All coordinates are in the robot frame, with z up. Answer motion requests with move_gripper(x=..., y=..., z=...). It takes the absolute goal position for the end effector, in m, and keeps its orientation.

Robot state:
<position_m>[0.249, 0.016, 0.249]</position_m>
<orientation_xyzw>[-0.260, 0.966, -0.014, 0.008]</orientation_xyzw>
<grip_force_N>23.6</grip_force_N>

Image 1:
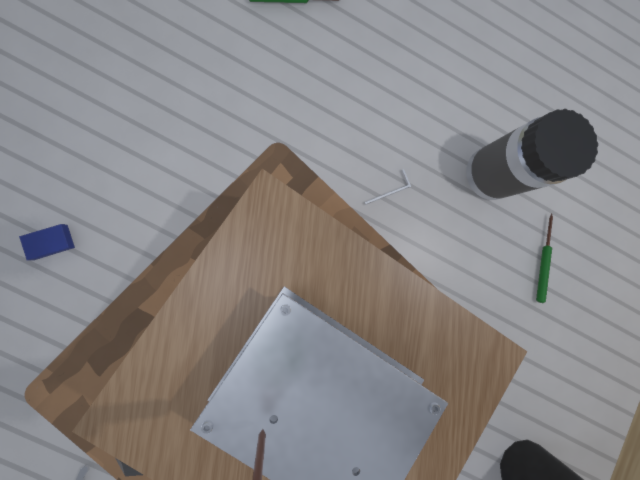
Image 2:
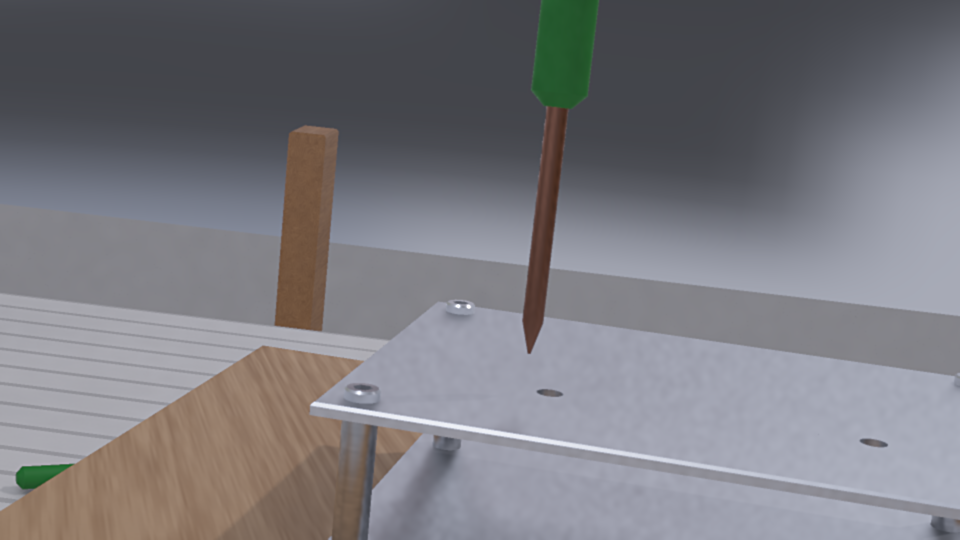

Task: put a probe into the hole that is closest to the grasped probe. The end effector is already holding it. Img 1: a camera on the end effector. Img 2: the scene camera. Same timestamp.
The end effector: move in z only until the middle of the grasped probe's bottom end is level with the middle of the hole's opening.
move_gripper(x=0.249, y=0.016, z=0.243)
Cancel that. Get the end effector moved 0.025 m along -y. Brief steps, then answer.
Now at [0.249, 0.016, 0.249]
Move by [0.000, -0.025, 0.000]
x: 0.249 + 0.000 = 0.249
y: 0.016 - 0.025 = -0.009
z: 0.249 + 0.000 = 0.249
Answer: move_gripper(x=0.249, y=-0.009, z=0.249)
